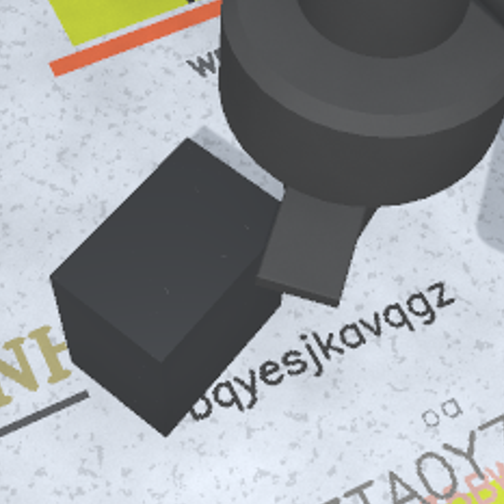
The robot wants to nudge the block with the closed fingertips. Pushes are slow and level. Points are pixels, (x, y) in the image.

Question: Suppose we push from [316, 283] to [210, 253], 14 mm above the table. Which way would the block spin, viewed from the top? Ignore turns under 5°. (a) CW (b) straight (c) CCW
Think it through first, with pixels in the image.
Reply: In the image, it goes mostly left.
The center of mass is at [176, 292]. Projected to the push's height, it's at [177, 318].
The push's line passes above the center of mass.
Pushing left, above the center of mass, turns it counterclockwise.
Answer: c
